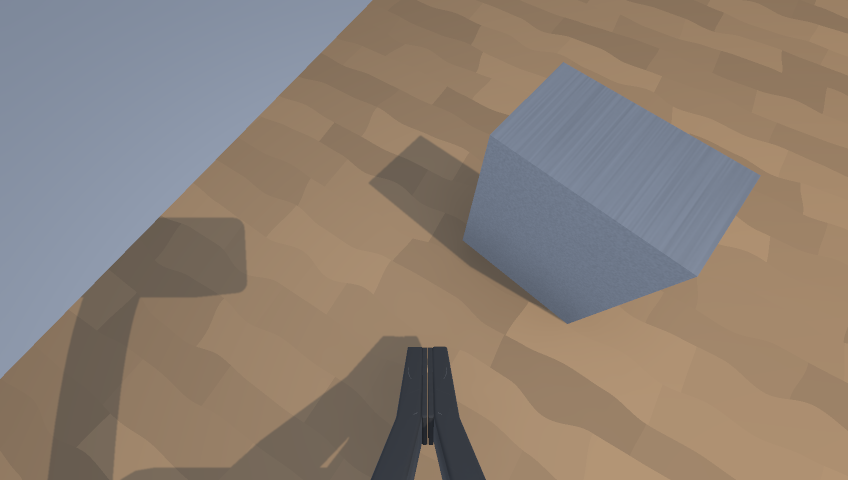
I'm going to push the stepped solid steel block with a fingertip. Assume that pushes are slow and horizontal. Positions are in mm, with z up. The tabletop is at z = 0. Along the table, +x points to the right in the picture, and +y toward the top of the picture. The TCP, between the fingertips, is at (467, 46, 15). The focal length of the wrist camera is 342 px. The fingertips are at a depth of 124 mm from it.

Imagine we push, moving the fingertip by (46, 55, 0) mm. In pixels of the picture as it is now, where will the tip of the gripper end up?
(537, 221)

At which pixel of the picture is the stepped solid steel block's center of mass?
(576, 204)

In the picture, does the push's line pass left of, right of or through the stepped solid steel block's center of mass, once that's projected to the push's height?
Left of it

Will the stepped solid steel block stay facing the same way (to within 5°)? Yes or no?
No
